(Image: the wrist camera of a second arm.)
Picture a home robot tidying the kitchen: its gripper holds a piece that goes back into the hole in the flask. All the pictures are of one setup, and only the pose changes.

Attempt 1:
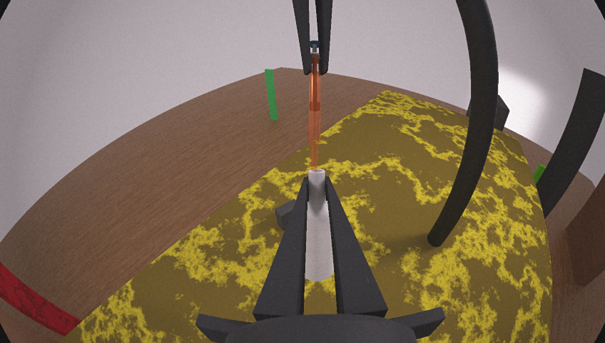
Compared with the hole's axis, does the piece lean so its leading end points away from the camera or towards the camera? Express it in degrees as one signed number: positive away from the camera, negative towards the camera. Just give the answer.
-14
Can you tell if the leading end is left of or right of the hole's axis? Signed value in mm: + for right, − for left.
-2.2
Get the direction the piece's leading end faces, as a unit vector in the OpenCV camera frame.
[-0.02, 1.00, 0.00]
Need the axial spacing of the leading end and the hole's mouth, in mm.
1.4 mm

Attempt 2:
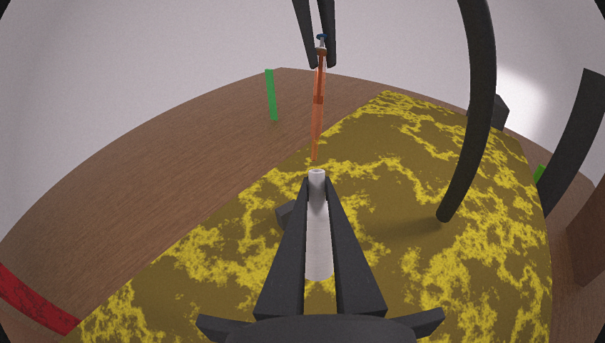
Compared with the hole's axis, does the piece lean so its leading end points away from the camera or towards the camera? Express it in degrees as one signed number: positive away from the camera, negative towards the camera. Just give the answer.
-5
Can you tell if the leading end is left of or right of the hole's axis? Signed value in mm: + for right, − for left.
-2.4
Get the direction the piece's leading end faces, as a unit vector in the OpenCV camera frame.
[-0.07, 0.98, 0.16]
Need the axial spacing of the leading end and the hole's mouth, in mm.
6.4 mm

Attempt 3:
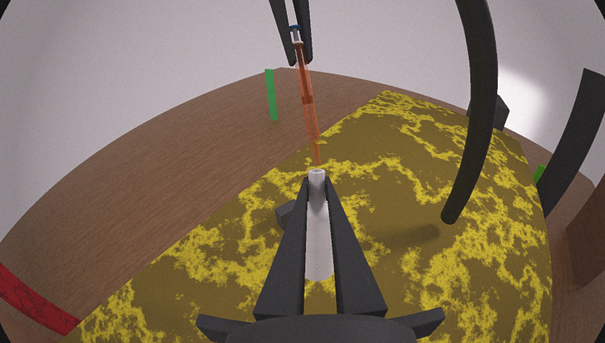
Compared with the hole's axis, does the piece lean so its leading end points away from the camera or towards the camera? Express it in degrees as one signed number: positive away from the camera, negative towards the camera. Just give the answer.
+4
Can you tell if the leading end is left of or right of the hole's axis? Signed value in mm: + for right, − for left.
+1.2
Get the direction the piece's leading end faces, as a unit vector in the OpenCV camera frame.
[0.17, 0.94, 0.29]
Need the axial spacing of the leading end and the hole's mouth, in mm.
5.1 mm

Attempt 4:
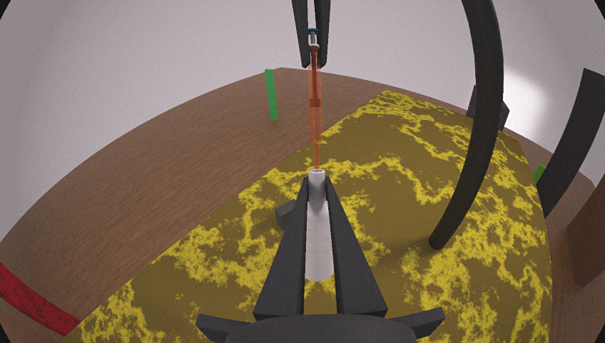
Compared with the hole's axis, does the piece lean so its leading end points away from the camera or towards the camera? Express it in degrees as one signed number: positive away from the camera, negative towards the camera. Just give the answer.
0
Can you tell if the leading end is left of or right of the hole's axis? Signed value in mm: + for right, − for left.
0.0
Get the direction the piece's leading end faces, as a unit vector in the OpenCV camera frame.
[0.03, 0.97, 0.24]
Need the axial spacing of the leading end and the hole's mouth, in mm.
2.2 mm

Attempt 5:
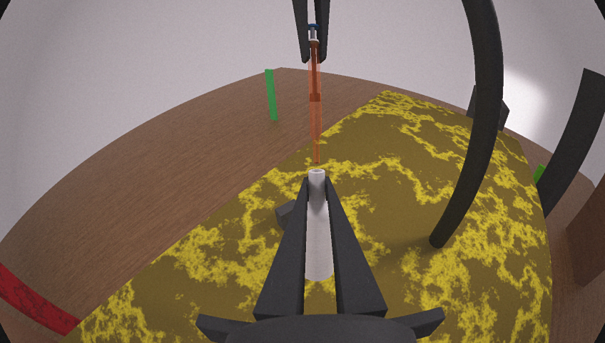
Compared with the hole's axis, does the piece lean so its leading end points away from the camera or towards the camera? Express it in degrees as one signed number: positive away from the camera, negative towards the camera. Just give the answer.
0
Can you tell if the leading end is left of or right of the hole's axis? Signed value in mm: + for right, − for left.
0.0
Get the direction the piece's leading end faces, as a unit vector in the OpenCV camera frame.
[0.03, 0.97, 0.24]
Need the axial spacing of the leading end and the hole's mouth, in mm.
6.4 mm

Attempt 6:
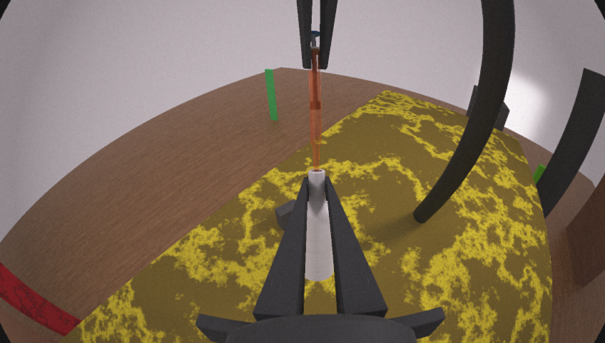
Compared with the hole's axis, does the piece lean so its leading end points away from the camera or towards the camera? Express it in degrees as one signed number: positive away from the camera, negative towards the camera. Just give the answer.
0
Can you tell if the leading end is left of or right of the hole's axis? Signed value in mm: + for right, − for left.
-0.3
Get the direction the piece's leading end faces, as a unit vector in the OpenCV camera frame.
[0.02, 0.97, 0.24]
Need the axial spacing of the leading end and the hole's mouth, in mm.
0.2 mm
